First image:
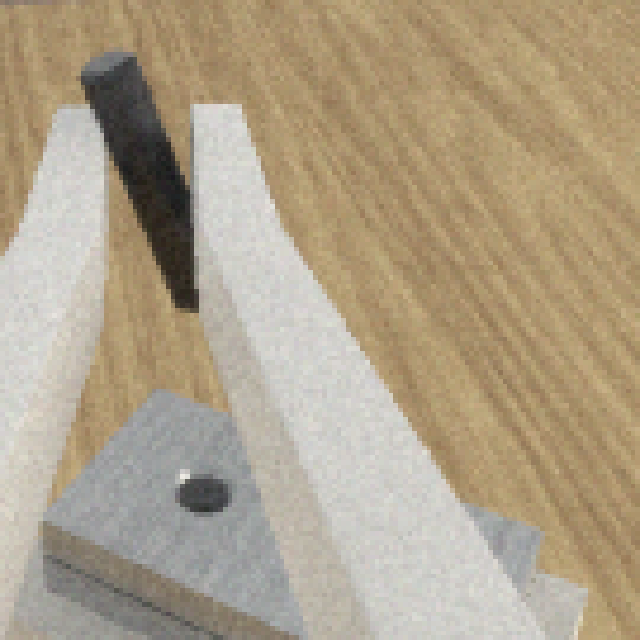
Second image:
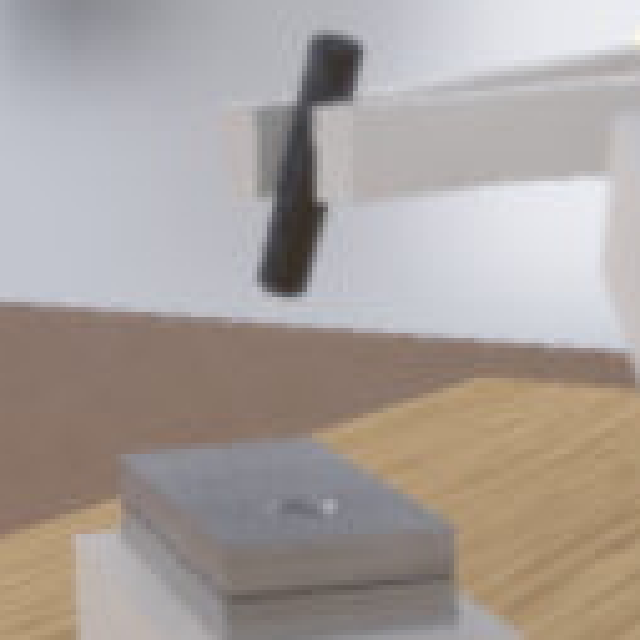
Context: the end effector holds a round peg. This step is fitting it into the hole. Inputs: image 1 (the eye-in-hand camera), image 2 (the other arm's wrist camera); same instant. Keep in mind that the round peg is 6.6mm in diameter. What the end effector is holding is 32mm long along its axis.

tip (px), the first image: (201, 298)
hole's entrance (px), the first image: (204, 490)
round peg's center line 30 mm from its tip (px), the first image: (112, 80)
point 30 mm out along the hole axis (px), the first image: (204, 297)
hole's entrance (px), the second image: (300, 507)
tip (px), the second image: (280, 290)
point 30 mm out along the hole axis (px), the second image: (294, 270)
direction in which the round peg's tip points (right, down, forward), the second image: [-0.19, 0.92, 0.33]
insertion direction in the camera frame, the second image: [0.04, 0.99, 0.12]
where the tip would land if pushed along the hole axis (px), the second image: (286, 511)
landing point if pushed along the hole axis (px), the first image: (201, 474)

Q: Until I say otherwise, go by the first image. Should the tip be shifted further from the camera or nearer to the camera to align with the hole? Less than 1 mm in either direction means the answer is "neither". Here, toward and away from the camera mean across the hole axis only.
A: nearer

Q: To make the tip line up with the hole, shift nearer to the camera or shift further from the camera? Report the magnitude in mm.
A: nearer, 3 mm
